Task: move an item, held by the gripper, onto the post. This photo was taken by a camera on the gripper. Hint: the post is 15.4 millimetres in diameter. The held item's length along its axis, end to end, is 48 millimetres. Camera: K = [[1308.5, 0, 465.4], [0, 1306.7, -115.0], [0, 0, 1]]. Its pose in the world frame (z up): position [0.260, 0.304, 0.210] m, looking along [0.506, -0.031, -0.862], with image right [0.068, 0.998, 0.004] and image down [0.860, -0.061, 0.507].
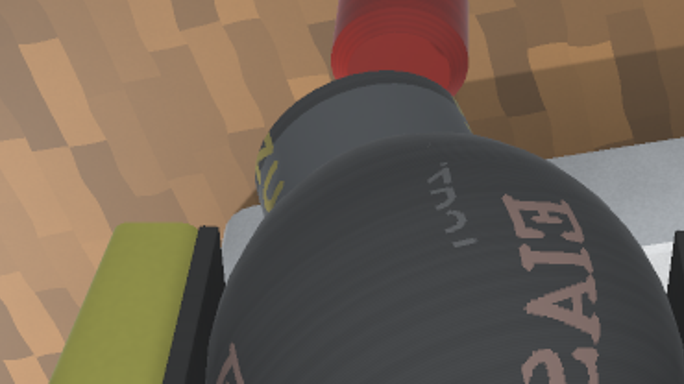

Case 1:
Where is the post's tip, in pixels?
[399, 74]

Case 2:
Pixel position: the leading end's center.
[362, 154]

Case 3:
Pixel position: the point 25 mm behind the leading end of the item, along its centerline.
[431, 341]

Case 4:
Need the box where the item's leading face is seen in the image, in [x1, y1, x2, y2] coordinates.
[254, 68, 464, 235]

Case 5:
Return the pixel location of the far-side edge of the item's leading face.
[356, 233]

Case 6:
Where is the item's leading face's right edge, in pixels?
[465, 139]

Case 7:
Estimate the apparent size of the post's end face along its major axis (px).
103 px

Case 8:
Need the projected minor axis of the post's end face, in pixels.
80 px

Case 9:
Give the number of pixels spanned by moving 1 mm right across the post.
9.1

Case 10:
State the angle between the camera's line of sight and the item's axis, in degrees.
45 degrees

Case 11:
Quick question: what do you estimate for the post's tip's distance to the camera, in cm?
14.6 cm

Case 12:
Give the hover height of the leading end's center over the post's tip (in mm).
9.6 mm

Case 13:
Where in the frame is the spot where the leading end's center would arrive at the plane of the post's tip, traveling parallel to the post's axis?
[368, 96]

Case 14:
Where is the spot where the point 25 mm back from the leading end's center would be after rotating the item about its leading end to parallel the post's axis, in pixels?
[344, 348]

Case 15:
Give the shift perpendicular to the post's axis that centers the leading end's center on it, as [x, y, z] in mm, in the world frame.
[-2.9, 3.7, 0.0]

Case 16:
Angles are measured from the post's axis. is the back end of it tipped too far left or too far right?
right

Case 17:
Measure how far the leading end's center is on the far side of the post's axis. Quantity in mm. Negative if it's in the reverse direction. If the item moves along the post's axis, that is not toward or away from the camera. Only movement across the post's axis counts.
3.4

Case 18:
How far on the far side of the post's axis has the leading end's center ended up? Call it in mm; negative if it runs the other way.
3.4

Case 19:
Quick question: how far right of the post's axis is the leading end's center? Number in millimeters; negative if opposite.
-3.2

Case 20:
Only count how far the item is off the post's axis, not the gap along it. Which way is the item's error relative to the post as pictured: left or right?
Left

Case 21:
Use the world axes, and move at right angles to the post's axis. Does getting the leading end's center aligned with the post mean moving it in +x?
No

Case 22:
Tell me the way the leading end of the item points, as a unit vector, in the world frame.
[-0.05, -0.31, -0.95]

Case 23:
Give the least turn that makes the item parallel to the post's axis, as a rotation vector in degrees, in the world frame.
[18, -3, 0]
